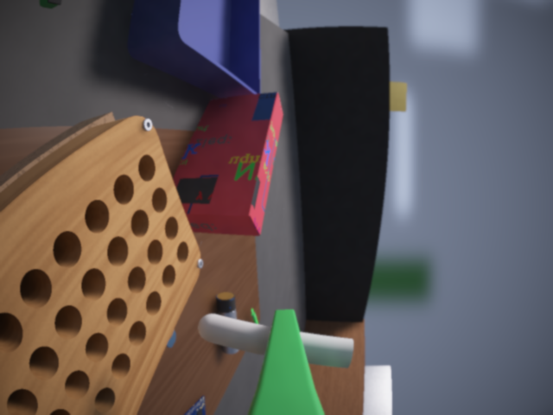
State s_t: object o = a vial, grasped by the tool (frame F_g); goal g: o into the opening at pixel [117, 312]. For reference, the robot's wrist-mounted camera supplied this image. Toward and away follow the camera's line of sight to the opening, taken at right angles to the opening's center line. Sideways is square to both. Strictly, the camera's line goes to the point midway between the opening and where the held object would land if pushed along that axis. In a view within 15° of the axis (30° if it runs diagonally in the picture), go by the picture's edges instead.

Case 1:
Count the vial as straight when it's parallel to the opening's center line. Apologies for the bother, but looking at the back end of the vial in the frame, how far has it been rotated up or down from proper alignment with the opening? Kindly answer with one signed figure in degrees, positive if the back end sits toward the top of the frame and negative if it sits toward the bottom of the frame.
-4°

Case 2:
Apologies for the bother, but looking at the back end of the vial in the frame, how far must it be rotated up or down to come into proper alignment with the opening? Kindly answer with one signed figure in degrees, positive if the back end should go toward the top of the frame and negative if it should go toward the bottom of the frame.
+4°

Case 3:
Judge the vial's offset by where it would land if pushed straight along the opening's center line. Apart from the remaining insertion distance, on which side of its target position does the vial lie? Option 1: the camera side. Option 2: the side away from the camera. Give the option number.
2

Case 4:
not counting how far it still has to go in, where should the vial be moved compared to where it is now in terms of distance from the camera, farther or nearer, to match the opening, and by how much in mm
nearer, 6.0 mm

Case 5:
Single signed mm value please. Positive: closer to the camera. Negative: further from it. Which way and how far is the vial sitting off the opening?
-6.0

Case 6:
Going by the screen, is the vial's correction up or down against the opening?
The correction is down on the screen.

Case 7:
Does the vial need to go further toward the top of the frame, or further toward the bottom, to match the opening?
Further toward the bottom

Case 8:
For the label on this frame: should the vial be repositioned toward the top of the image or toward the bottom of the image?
Bottom

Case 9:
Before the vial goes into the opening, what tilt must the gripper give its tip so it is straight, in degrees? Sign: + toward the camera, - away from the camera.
-6°
